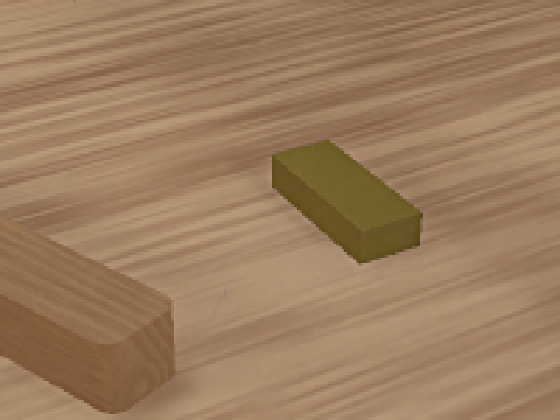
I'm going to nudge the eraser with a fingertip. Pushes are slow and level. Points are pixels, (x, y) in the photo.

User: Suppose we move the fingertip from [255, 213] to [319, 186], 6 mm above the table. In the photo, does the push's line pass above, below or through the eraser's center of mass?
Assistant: Above it

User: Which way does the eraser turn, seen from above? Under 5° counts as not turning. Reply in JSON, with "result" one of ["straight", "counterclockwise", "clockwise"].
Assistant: {"result": "clockwise"}
